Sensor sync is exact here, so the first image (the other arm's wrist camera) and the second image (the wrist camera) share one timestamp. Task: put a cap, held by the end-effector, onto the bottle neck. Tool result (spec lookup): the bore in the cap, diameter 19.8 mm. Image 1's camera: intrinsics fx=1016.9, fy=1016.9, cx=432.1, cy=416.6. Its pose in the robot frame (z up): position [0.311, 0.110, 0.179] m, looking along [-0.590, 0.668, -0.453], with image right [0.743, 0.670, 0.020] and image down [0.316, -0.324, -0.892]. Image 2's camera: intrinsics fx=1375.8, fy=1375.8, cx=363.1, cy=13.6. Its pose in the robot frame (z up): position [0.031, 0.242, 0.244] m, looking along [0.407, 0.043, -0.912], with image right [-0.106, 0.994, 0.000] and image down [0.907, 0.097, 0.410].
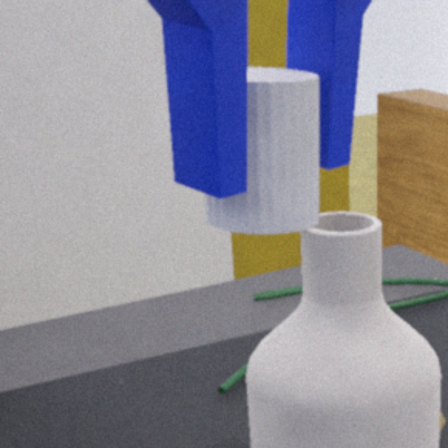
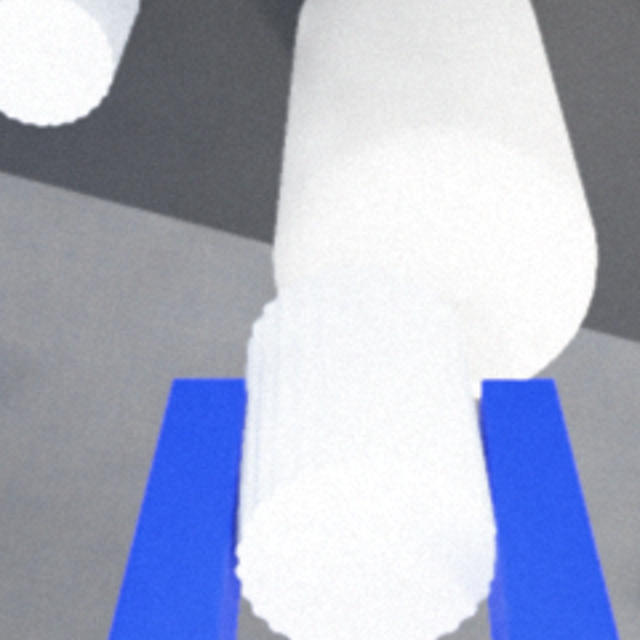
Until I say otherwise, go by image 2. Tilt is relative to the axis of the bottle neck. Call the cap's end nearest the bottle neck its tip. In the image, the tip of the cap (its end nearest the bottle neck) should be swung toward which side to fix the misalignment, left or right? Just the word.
right
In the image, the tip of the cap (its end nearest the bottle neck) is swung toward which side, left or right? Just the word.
left
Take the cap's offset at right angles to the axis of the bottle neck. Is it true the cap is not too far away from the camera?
Yes
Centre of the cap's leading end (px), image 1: (262, 219)
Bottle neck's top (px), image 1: (341, 222)
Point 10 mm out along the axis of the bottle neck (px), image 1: (340, 178)
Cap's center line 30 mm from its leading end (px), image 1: (259, 80)
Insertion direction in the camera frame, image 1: [-0.02, 0.89, 0.45]
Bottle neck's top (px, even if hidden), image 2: (449, 441)
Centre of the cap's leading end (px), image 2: (356, 355)
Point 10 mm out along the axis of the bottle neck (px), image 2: (454, 502)
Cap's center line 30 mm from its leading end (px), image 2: (367, 551)
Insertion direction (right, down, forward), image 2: [0.00, -0.41, 0.91]
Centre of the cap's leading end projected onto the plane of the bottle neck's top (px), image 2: (356, 351)
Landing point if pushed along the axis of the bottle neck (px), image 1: (263, 222)
